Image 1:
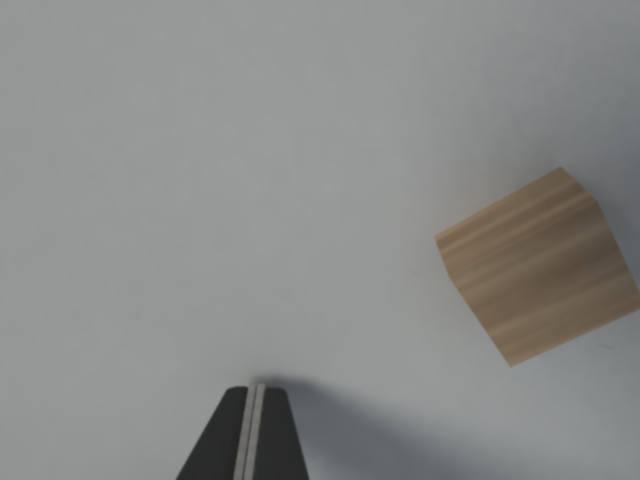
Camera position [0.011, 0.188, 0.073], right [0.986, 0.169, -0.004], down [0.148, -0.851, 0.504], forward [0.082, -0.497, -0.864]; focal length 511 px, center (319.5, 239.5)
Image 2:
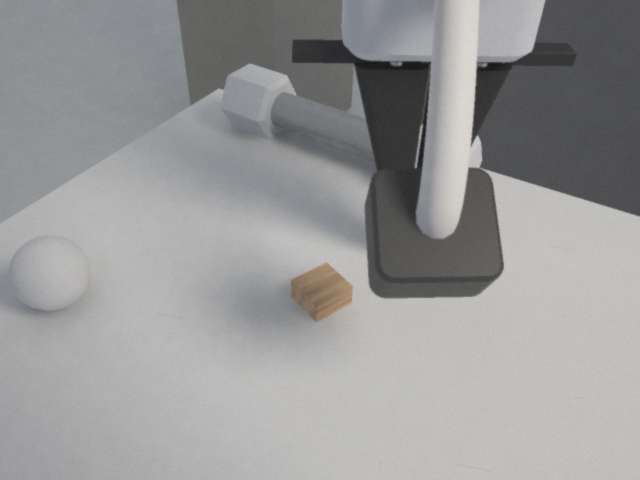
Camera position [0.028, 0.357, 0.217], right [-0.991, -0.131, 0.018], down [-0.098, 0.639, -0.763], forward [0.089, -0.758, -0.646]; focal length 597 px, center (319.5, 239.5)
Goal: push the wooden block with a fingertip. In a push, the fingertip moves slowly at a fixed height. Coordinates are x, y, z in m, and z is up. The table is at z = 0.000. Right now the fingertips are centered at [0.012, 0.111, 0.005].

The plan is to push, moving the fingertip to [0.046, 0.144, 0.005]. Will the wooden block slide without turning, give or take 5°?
Yes
